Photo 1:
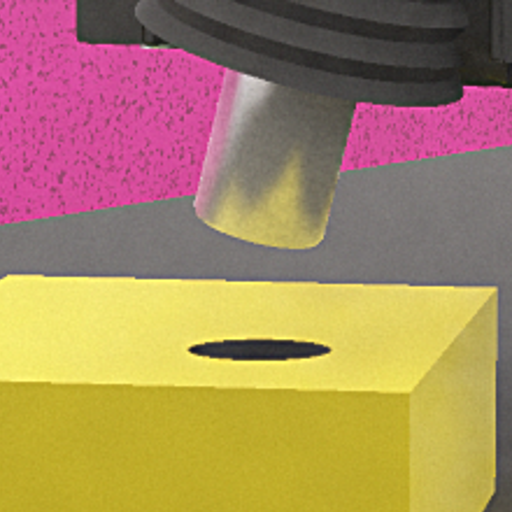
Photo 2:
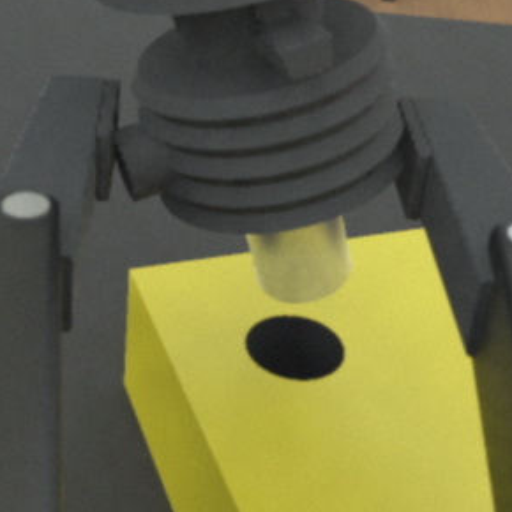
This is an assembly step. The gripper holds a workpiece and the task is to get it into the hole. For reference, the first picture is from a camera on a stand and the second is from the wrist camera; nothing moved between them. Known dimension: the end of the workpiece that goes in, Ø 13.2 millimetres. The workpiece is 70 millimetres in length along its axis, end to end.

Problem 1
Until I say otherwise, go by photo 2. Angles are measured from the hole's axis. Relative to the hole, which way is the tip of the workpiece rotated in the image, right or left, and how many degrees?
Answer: Right, 16.2 degrees

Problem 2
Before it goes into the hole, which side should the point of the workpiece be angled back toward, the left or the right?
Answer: It should be angled back toward the left.

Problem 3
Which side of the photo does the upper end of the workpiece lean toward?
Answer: The left.
